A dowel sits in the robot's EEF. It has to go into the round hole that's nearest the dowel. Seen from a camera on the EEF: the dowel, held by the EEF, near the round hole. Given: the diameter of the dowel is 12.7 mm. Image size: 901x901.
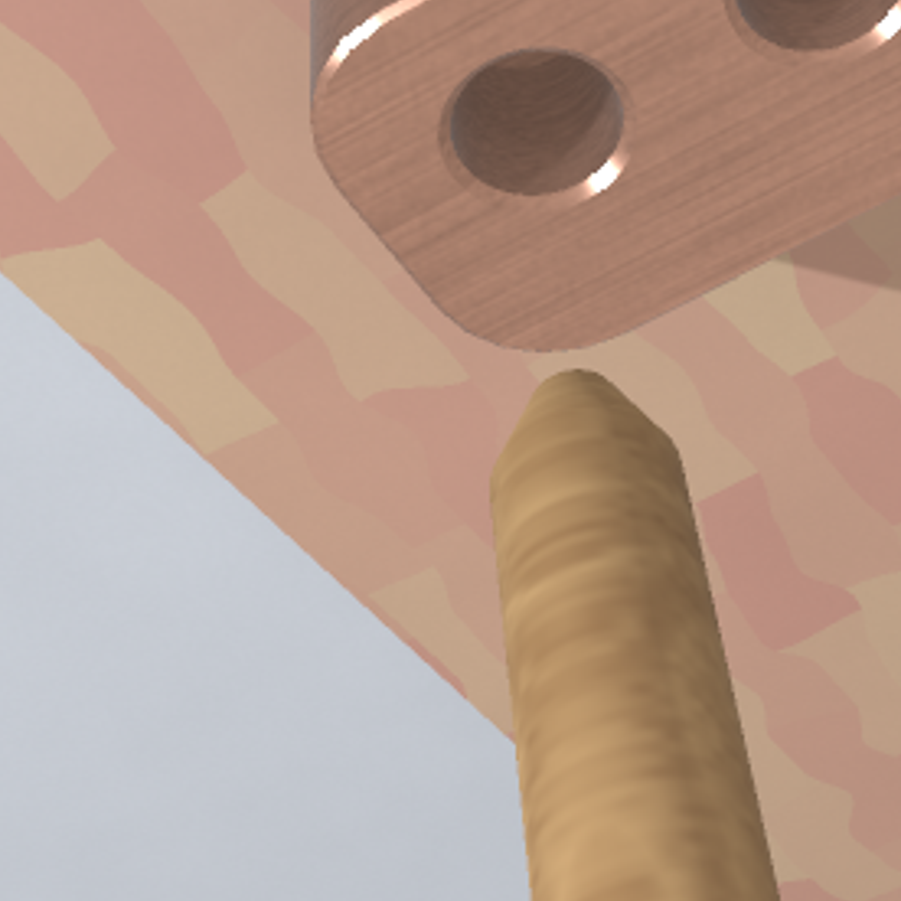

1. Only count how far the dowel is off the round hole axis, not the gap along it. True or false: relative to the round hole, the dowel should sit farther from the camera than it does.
False

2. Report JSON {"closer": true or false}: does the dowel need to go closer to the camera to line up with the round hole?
{"closer": true}

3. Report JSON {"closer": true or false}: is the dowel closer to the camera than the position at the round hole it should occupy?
{"closer": false}

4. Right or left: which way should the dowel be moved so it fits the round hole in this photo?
right

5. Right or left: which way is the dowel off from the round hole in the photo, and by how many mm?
Left, 0.7 mm

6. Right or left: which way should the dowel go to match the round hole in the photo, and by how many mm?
Right, 0.7 mm
